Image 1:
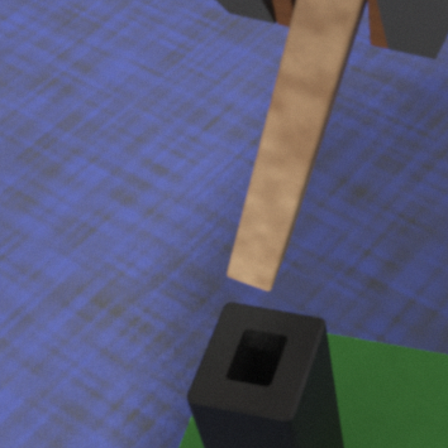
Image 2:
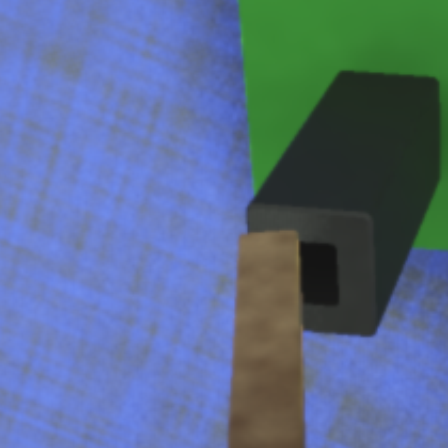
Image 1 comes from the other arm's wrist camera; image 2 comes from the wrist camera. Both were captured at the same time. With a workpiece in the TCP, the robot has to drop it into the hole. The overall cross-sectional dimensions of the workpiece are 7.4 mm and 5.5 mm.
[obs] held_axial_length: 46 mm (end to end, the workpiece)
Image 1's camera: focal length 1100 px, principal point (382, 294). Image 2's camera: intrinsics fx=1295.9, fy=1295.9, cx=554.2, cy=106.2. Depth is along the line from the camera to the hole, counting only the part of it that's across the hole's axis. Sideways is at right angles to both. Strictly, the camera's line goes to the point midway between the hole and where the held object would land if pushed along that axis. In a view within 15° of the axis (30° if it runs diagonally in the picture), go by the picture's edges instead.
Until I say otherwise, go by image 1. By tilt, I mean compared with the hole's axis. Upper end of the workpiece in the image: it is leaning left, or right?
right
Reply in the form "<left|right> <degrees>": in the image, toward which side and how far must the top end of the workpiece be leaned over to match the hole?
left 16
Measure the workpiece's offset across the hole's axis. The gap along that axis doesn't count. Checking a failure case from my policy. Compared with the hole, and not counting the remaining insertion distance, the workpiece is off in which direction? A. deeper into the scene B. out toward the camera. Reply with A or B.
A
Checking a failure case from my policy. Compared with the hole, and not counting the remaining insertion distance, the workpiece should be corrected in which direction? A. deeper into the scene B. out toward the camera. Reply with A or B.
B
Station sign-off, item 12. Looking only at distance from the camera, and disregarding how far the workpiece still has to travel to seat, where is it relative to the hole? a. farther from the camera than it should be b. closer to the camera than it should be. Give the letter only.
a
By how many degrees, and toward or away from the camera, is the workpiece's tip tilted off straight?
7 degrees, away from the camera.
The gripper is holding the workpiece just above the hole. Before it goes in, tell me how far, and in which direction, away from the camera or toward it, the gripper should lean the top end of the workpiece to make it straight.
7 degrees, away from the camera
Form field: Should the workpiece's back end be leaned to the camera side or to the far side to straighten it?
The back end should be leaned 7° to the far side.
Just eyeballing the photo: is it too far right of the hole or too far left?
It's too far right.
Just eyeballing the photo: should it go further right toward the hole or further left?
It should go further left.
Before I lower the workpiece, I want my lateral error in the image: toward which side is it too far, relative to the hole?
The right.
